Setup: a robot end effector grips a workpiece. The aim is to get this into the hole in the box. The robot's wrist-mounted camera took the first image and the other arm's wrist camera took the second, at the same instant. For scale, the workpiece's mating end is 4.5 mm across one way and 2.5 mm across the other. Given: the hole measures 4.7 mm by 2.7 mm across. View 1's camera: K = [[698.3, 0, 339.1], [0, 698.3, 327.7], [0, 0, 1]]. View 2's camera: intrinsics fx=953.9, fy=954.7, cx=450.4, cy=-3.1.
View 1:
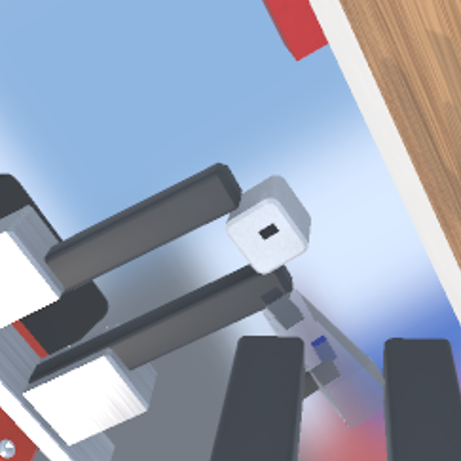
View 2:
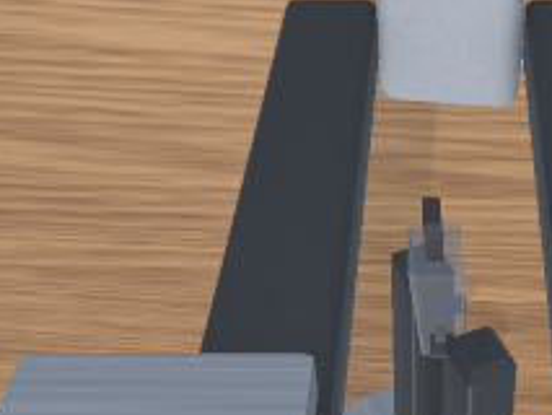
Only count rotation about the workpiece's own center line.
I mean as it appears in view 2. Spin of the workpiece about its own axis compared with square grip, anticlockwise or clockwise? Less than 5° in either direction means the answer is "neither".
clockwise
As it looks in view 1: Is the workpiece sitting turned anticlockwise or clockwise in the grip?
anticlockwise
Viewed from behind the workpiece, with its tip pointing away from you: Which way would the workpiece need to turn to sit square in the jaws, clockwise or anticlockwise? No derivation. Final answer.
clockwise
